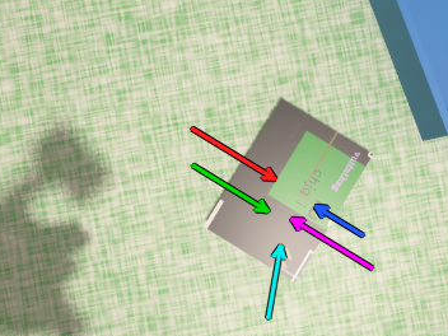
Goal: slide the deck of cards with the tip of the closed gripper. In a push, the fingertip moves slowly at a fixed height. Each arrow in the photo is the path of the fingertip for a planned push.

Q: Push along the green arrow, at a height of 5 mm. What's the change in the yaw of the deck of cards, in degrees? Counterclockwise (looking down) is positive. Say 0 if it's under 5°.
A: 26
